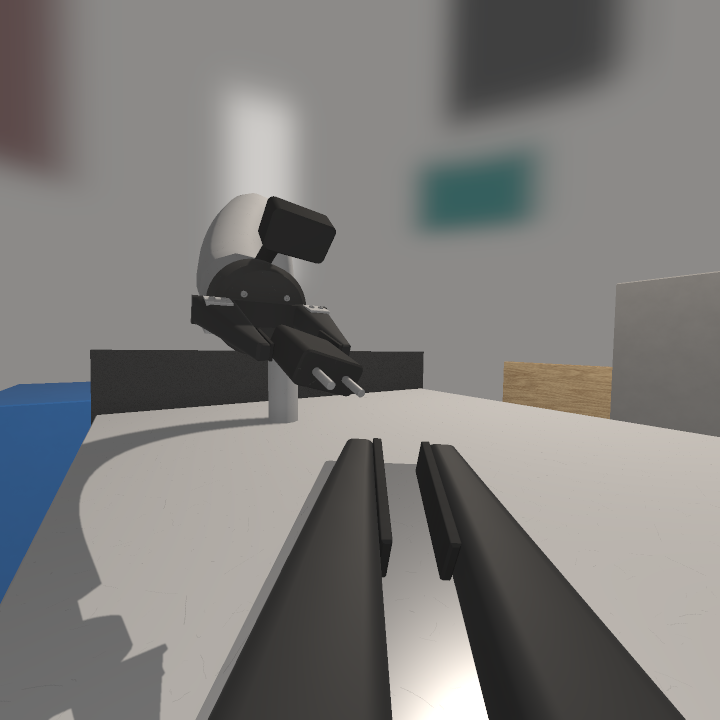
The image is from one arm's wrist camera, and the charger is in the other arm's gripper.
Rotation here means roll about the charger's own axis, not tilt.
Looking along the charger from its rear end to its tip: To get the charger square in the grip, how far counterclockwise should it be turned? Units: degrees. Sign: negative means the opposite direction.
-16.2
